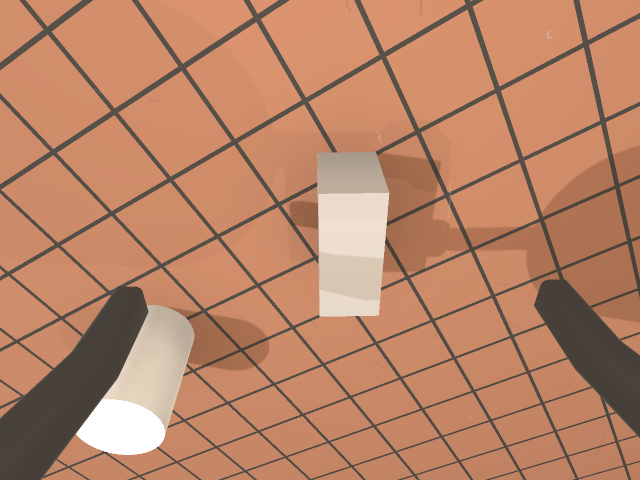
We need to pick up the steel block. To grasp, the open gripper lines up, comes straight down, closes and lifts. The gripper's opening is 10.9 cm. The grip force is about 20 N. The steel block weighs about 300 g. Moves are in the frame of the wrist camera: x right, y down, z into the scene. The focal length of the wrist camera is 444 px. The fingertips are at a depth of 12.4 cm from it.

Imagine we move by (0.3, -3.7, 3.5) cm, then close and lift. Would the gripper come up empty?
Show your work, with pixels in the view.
Open fingertips: (192, 182) and (498, 178)
Their height above the table: 1.4 cm
Way in: clear.
The fingers overlap it by 2.0 cm from their tips.
Width at the pads: 2.1 cm
Once gripped, the pads press on it head-on.
Weight: about 300 g
Center of mass: (347, 234), 2.3 cm horizontally from the middle of where it's gripped
The pads can hold that.
Answer: No
